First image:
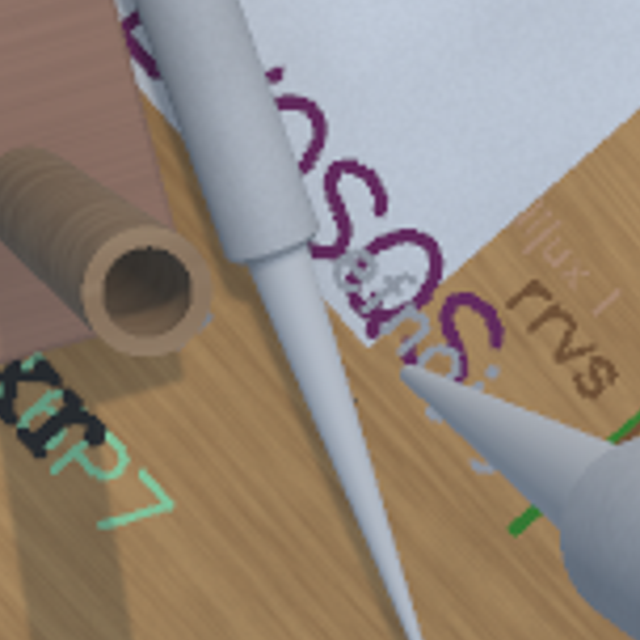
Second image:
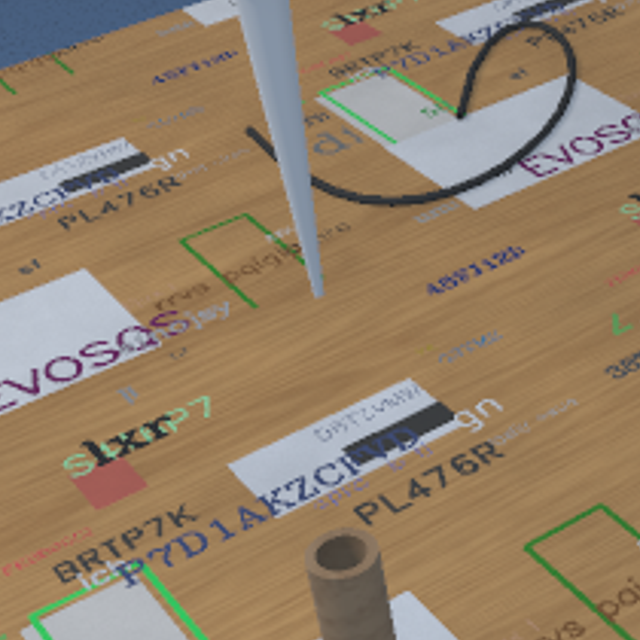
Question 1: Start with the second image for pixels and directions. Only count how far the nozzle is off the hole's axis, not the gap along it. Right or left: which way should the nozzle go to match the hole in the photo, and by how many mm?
Left, 4.2 mm

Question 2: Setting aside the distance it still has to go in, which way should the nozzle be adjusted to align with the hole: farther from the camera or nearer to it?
Nearer

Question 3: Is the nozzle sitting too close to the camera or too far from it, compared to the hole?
Too far

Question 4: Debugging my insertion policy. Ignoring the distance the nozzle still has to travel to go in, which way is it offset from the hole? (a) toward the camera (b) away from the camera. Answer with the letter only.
b
